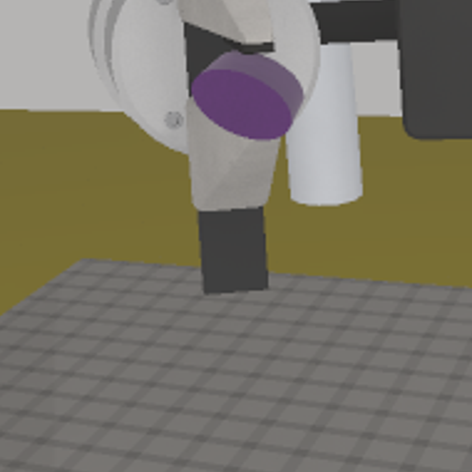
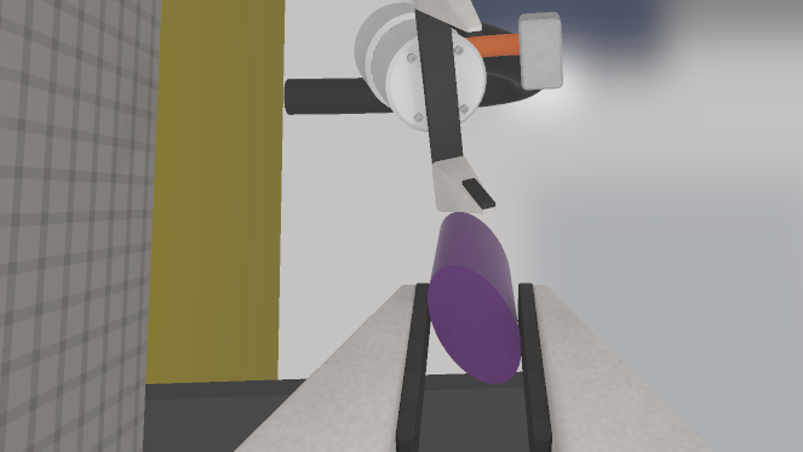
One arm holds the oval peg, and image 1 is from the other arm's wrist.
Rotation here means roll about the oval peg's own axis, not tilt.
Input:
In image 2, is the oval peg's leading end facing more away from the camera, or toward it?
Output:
Away
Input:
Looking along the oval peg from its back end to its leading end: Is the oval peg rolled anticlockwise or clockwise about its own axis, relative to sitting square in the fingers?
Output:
Anticlockwise
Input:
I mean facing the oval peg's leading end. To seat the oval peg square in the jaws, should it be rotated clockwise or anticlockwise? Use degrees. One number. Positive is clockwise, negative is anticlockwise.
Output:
-28
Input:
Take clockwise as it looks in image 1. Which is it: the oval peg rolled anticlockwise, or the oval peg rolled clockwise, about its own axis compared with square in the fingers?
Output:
Clockwise
